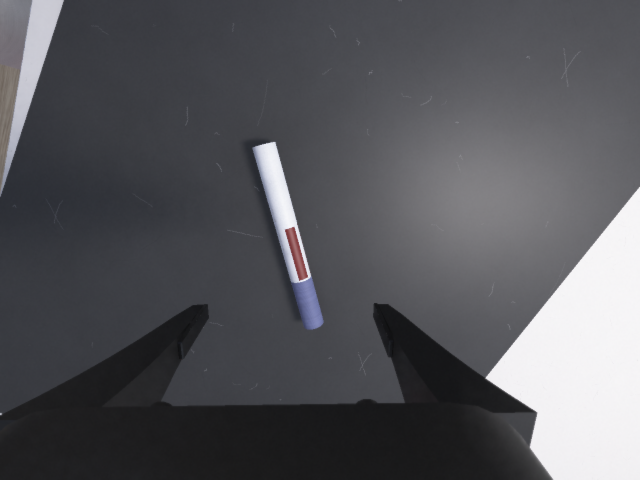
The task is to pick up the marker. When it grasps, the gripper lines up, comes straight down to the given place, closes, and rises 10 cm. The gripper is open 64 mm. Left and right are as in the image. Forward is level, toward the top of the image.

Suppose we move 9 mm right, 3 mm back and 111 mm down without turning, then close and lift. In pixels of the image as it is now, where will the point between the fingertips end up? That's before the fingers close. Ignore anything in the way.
(313, 241)

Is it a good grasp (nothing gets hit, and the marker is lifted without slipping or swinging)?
No

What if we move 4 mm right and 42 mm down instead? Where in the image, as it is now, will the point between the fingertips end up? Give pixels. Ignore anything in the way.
(303, 271)

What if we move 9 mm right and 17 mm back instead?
(314, 347)

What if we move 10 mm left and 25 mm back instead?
(268, 364)

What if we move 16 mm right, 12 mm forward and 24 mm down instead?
(328, 260)

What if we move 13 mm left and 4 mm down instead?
(260, 305)

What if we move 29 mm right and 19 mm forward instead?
(367, 264)

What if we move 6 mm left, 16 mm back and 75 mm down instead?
(288, 276)
